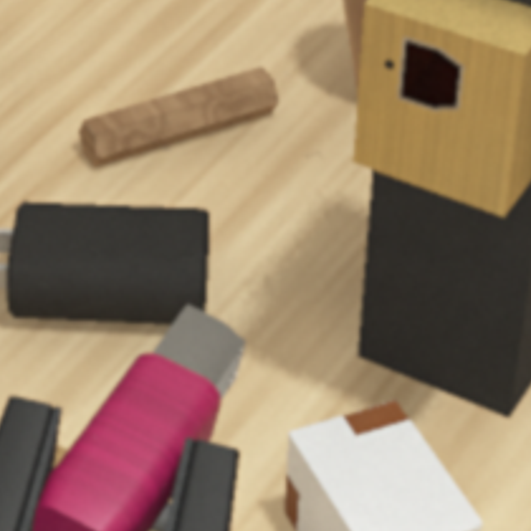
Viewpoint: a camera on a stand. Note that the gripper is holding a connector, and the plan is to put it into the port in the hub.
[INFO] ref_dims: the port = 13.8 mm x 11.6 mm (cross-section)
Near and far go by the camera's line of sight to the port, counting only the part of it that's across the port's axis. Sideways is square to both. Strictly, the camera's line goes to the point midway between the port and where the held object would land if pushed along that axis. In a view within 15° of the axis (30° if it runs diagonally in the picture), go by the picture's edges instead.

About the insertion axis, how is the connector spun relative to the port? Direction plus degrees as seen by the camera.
CW 10°
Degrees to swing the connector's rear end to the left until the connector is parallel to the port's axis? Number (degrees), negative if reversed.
+4
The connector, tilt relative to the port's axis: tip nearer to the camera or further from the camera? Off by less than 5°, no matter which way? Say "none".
none
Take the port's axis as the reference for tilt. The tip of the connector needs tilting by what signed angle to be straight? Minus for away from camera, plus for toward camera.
+4°
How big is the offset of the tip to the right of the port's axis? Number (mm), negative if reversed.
+0.9
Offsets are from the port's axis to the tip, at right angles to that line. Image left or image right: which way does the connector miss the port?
Image right
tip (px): (211, 345)
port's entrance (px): (430, 77)
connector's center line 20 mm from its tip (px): (157, 421)
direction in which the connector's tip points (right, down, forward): [0.49, -0.54, 0.69]
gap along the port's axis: 85.6 mm
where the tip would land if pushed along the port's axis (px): (436, 79)
